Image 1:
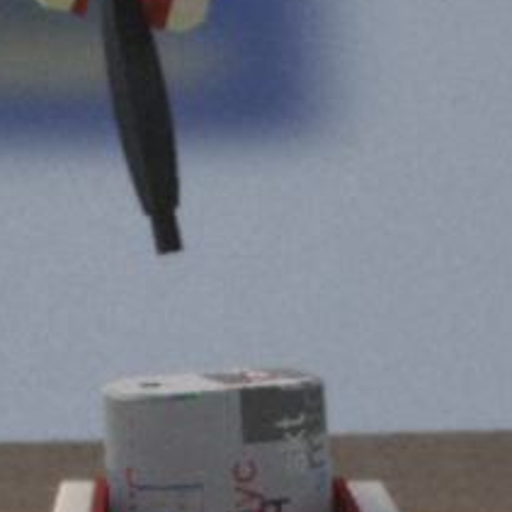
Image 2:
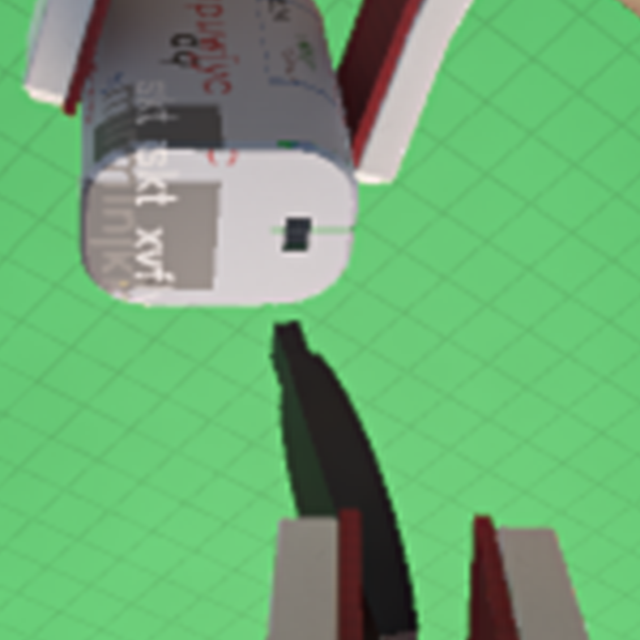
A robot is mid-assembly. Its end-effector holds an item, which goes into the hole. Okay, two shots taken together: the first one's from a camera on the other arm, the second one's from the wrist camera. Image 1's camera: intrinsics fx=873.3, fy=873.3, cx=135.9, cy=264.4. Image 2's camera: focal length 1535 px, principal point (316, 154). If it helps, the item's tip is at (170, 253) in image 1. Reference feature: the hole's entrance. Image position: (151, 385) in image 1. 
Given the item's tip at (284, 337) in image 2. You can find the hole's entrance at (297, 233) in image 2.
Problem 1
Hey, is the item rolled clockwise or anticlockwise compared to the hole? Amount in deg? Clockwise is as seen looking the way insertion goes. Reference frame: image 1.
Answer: Unclear from this view: somewhere between 5° clockwise and 24° anticlockwise. A closer look or another angle would help.
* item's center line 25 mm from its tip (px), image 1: (128, 50)
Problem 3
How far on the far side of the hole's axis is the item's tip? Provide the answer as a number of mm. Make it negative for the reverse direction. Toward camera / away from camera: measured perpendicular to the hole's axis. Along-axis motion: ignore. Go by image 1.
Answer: -1.0
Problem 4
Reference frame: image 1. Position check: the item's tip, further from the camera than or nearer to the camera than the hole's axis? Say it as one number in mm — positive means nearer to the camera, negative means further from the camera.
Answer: 1.0
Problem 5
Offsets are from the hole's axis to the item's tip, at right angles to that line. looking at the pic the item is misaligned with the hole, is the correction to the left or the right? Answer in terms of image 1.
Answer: to the left
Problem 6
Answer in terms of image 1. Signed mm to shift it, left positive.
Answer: 3.2 mm
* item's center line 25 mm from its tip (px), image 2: (364, 573)
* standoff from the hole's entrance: 15.9 mm
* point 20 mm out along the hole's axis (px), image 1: (141, 221)
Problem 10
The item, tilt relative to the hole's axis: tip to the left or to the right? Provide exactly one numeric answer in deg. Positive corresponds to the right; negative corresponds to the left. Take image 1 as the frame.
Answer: 8
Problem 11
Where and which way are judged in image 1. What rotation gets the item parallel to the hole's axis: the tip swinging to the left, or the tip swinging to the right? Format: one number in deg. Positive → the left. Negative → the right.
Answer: 8
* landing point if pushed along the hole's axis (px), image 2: (268, 219)
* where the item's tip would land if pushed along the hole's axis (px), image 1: (178, 384)
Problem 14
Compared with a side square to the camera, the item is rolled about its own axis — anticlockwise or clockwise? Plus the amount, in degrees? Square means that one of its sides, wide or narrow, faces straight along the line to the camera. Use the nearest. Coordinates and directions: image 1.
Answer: Hard to tell from this view: probably between 3° anticlockwise and 37° anticlockwise. I'd look again from closer, or from another side.
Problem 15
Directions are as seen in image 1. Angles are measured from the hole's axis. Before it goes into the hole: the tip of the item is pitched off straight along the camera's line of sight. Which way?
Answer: Away from the lens
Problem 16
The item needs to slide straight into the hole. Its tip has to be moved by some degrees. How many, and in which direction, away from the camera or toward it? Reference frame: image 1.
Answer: 2 degrees, toward the camera.
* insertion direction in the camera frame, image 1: [0.06, 1.00, -0.02]
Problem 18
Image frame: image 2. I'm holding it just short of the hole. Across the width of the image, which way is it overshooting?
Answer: To the left.
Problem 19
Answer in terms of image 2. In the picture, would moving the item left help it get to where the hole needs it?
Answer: No
